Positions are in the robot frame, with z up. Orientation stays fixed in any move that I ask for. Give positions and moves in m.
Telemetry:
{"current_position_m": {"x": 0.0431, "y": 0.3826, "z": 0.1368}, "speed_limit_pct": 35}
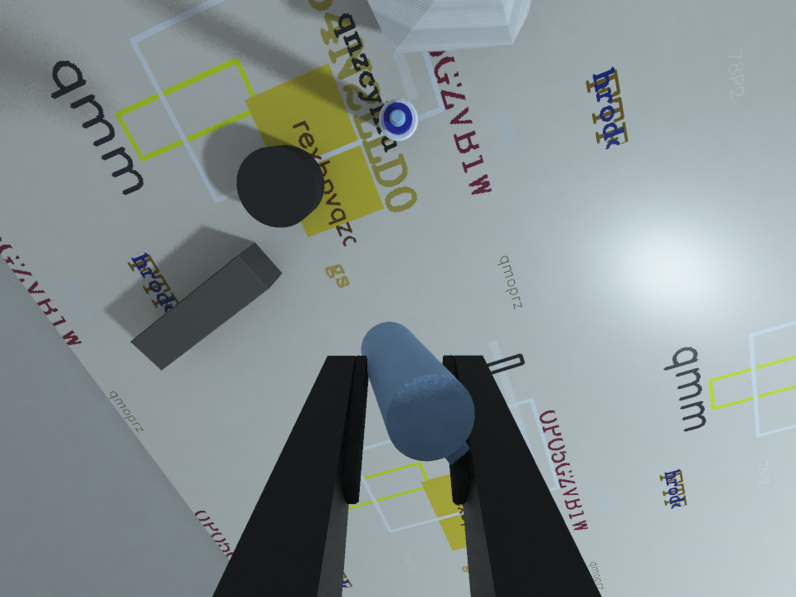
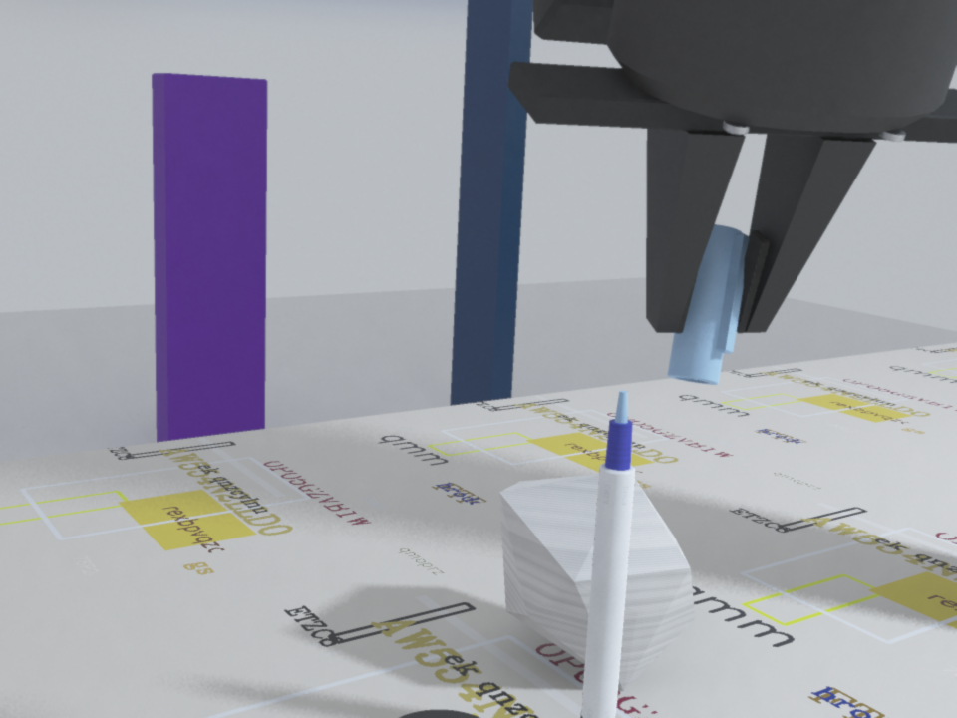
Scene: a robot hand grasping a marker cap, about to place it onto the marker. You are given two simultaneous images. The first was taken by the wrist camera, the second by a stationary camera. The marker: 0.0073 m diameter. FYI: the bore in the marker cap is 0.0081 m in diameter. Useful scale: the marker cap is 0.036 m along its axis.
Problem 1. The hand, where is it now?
{"x": 0.0431, "y": 0.3826, "z": 0.1368}
